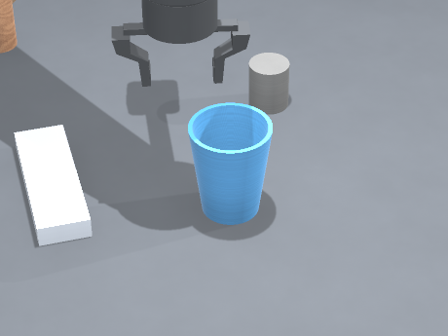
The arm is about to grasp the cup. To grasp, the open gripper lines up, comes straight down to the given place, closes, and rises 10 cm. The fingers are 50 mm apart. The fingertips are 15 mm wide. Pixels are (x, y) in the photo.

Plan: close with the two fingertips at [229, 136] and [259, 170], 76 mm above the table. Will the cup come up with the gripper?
Yes
